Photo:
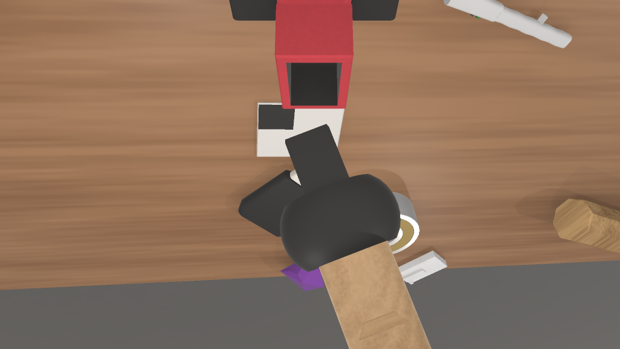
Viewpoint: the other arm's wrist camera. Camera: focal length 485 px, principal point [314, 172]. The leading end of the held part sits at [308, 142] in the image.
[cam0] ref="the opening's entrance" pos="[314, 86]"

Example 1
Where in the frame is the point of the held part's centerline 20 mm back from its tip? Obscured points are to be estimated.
[347, 242]

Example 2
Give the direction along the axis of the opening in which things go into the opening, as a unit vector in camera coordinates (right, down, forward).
[0.00, -0.95, 0.30]

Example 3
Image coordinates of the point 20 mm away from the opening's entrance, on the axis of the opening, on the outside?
[314, 180]

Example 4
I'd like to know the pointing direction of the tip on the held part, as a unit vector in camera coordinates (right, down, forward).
[-0.35, -0.91, 0.20]

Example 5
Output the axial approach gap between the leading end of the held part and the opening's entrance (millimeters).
13 mm

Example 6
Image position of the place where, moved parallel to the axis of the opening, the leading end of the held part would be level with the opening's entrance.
[308, 79]

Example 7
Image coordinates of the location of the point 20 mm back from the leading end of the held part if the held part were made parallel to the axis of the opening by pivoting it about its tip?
[308, 248]

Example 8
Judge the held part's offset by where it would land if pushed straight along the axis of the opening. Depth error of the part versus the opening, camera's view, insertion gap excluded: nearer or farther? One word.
nearer

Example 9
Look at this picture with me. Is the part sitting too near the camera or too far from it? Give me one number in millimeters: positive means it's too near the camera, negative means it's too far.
+3 mm

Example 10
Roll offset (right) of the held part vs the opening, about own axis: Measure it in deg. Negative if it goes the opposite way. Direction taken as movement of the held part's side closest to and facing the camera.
-5

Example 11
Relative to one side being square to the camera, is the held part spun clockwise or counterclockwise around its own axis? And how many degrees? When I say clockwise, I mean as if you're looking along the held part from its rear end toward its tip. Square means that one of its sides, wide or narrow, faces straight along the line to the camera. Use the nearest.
Clockwise, 2°

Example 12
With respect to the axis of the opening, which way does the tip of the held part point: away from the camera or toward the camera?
Toward

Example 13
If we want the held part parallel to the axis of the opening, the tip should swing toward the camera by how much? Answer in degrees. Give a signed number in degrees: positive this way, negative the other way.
-5

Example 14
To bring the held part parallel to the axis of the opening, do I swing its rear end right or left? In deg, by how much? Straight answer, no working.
Left, 21°

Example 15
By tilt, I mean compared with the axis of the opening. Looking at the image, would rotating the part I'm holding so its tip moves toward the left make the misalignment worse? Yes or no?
Yes
